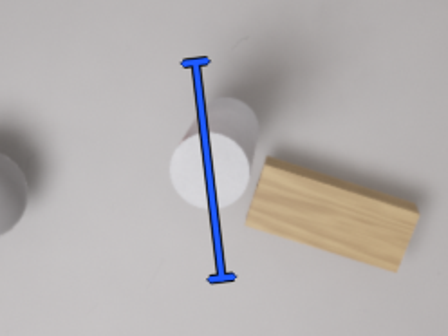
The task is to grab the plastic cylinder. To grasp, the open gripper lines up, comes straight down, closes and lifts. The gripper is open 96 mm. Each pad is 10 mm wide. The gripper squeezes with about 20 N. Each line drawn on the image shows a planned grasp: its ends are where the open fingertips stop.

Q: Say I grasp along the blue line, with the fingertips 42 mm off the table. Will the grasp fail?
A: No.
